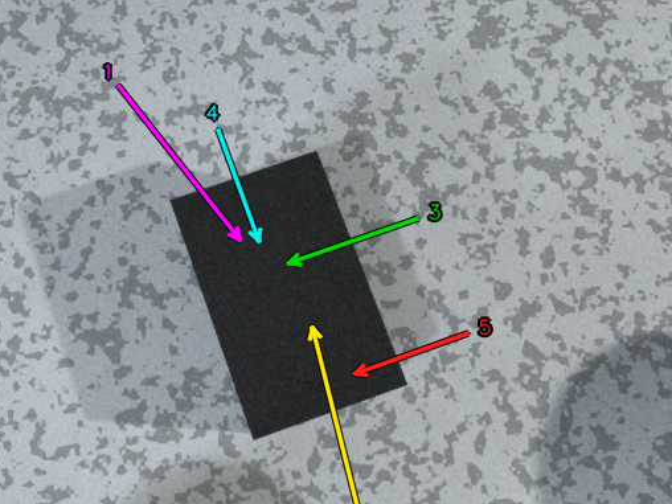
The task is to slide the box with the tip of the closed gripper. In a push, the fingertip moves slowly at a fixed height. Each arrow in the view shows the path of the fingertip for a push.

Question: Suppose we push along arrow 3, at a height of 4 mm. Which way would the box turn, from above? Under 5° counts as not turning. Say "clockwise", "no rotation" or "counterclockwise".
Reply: counterclockwise
